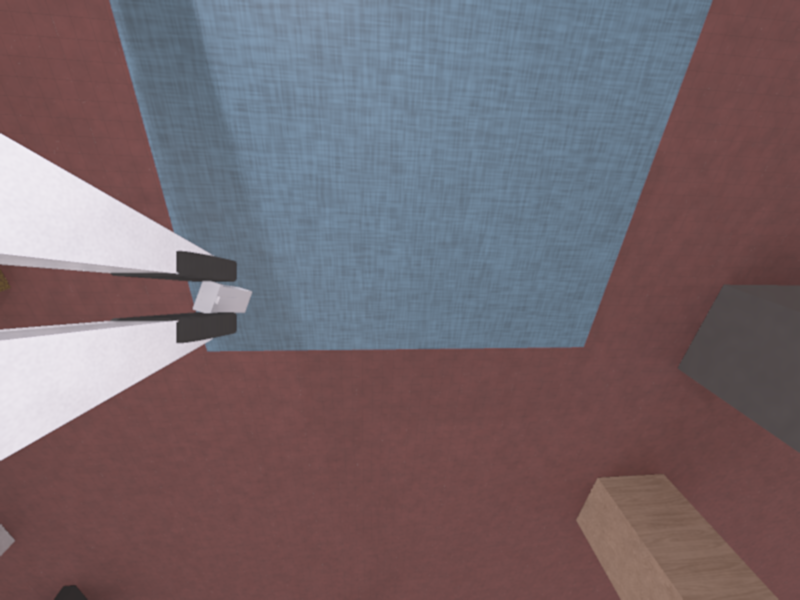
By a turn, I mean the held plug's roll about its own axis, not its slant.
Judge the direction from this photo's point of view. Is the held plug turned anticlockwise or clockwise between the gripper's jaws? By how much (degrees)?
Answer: Clockwise, 18°

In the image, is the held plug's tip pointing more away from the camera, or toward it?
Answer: Away

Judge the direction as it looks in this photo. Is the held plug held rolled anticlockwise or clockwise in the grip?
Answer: Clockwise

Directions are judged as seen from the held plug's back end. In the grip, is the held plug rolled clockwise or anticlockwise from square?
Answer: Clockwise
